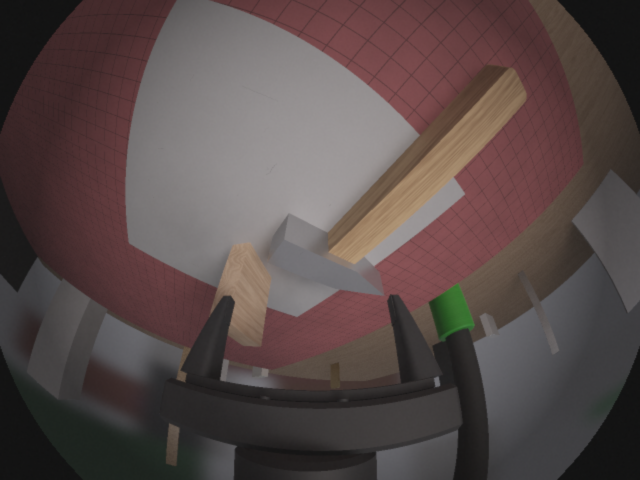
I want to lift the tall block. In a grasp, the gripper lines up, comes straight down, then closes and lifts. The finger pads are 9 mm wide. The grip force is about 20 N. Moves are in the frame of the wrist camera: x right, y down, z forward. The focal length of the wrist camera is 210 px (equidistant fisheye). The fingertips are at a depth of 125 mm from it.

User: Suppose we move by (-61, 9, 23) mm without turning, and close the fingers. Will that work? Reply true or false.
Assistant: true

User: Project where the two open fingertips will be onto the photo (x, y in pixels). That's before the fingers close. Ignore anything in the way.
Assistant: (182, 294) and (295, 301)

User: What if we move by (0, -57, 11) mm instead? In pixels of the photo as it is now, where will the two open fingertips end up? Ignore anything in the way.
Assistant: (237, 213) and (384, 209)

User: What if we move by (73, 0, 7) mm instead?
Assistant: (345, 298) and (469, 286)

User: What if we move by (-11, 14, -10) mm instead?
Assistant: (214, 322) and (375, 325)

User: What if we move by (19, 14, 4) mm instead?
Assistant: (263, 319) and (411, 314)
